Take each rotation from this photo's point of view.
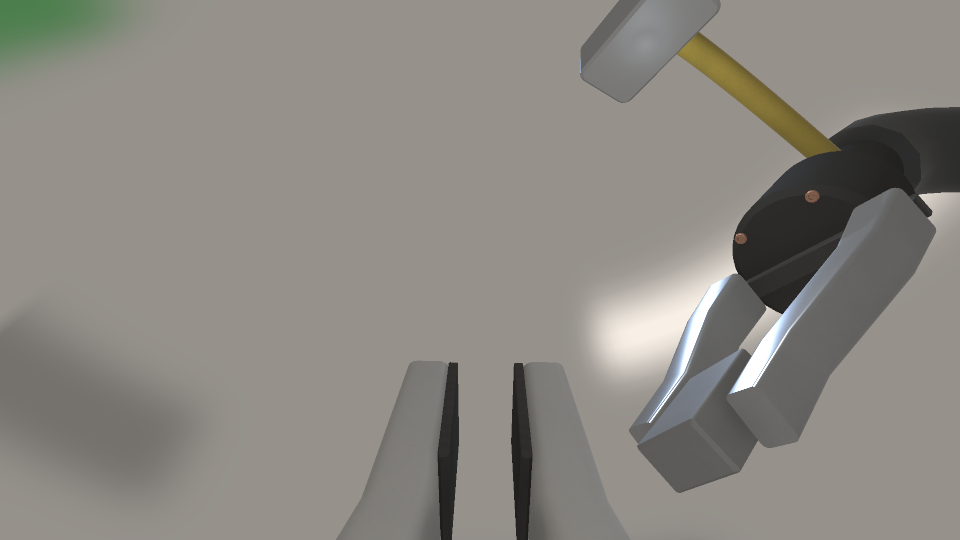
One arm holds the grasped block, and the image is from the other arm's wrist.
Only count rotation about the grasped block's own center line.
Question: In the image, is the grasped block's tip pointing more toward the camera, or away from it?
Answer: toward
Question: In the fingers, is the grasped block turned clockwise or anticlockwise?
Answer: anticlockwise
